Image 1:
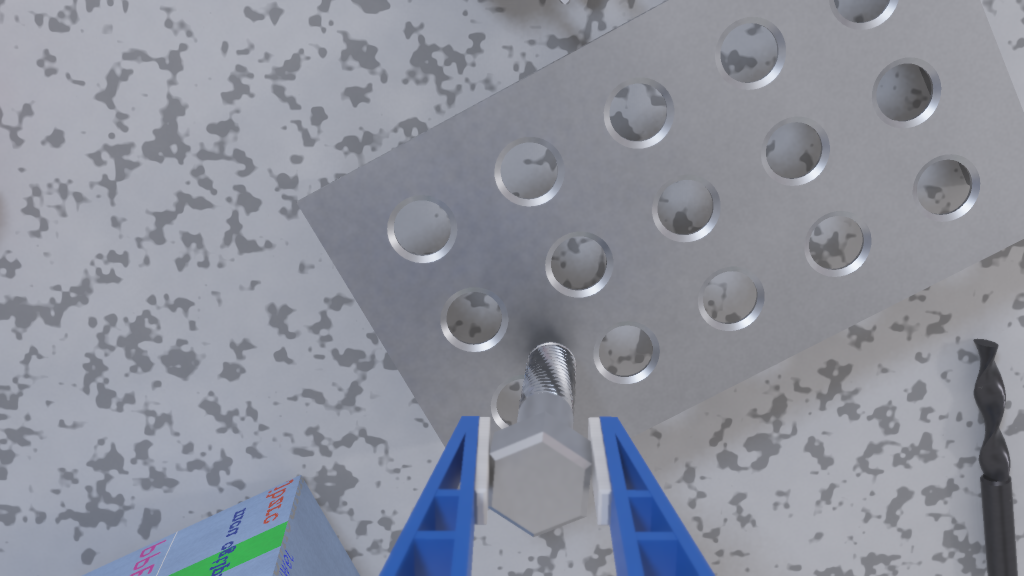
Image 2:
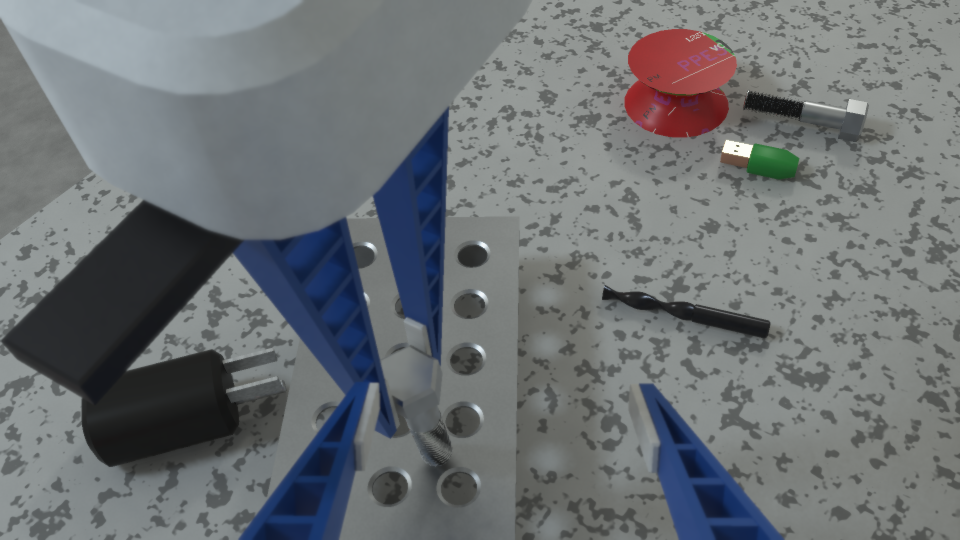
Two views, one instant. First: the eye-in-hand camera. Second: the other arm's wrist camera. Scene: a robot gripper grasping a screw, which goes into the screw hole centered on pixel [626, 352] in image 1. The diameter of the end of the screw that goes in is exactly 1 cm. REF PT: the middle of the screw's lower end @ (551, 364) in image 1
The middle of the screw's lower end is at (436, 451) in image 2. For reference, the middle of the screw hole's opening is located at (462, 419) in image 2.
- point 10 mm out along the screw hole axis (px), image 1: (634, 370)
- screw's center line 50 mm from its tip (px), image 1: (538, 482)
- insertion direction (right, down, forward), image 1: [-0.05, -0.28, 0.96]
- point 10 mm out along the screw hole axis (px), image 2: (460, 402)
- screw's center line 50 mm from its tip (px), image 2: (407, 376)
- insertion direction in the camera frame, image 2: [0.06, 0.65, 0.76]
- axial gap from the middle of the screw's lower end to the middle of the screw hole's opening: 4.4 mm
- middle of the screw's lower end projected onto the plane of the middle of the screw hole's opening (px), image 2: (438, 458)
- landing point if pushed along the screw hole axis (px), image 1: (549, 356)
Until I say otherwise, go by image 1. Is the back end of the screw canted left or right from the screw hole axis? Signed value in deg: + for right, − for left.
-7
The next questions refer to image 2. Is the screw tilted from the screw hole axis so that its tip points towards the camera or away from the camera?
away
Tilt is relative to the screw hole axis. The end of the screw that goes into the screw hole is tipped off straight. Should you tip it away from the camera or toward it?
toward
